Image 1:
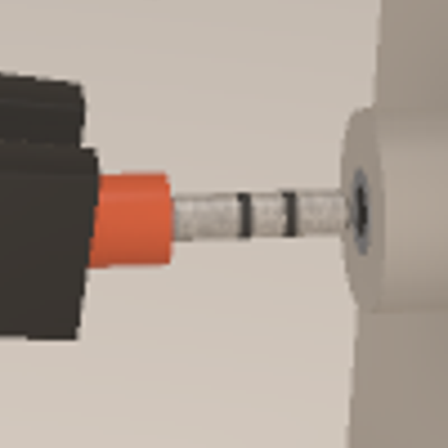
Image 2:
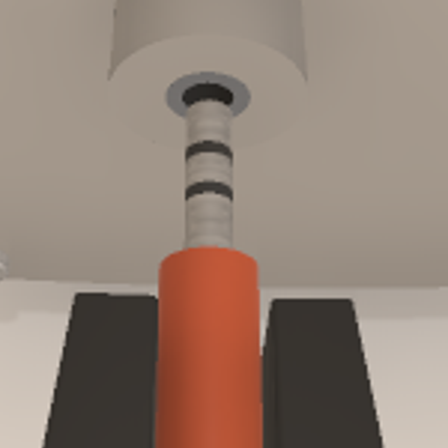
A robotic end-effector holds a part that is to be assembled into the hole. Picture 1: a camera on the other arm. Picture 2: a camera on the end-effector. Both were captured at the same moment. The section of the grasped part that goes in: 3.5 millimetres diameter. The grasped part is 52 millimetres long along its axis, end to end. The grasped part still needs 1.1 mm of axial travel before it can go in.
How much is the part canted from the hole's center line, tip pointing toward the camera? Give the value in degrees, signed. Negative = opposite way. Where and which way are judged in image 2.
0

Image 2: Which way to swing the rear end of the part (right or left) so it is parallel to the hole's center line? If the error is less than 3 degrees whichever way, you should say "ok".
ok
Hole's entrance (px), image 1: [361, 211]
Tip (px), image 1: [347, 211]
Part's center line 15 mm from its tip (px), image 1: [153, 219]
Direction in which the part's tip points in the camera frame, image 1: [0.98, -0.04, 0.18]
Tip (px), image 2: [209, 108]
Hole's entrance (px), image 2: [207, 97]
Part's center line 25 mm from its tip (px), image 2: [209, 416]
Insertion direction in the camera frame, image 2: [-0.01, -0.77, 0.64]
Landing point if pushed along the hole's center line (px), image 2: [209, 97]
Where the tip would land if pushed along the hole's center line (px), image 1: [361, 211]
